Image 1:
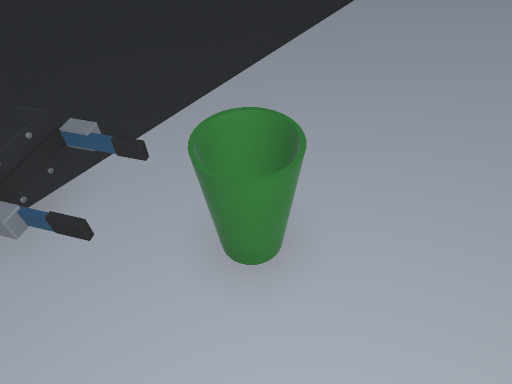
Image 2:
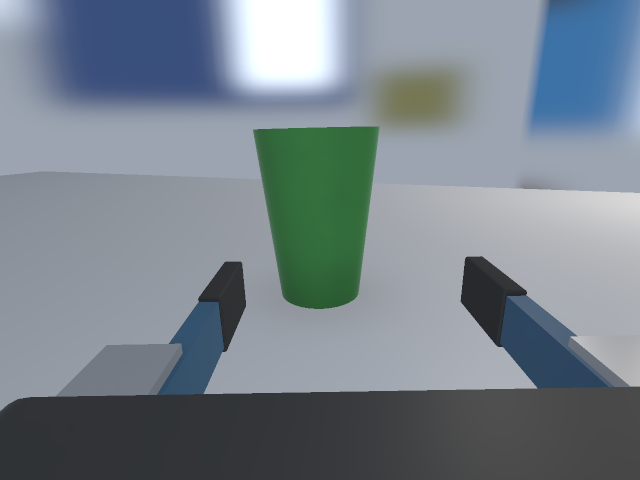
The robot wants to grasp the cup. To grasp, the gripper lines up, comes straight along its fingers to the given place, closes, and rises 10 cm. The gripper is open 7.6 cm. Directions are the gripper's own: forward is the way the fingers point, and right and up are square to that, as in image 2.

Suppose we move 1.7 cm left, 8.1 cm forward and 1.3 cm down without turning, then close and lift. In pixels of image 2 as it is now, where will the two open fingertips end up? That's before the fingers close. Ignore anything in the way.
(246, 247) and (377, 244)

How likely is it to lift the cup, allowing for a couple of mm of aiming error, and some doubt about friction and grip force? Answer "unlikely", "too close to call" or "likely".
too close to call
